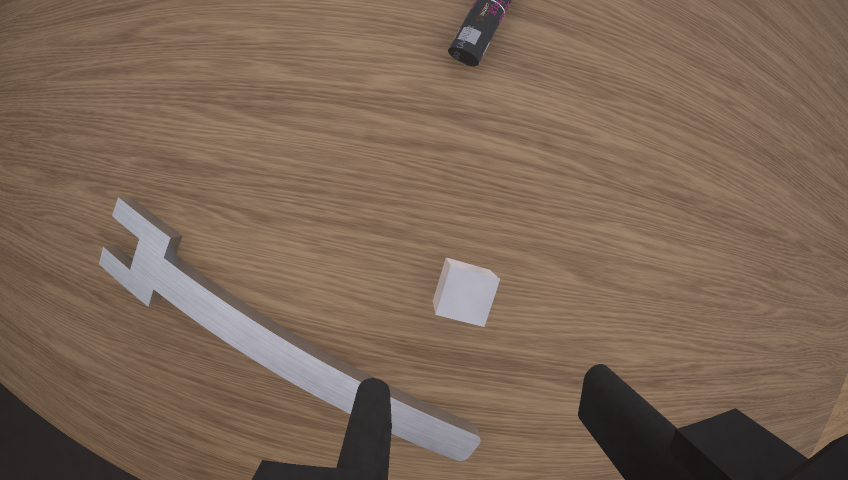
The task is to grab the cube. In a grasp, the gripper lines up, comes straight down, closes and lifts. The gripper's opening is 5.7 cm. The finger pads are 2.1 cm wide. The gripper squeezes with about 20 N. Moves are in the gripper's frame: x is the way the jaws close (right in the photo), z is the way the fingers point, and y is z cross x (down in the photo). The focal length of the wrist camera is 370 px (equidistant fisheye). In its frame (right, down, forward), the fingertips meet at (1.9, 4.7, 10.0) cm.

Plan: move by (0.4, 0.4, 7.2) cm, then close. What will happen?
A finger catches its edge, and pushes it aside.

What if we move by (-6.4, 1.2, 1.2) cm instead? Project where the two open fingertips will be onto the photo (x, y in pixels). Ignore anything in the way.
(218, 403) and (372, 416)

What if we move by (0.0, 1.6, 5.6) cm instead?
(398, 371) and (524, 366)

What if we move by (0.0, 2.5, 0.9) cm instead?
(395, 453) and (557, 441)

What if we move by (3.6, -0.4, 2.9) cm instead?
(495, 350) and (629, 338)
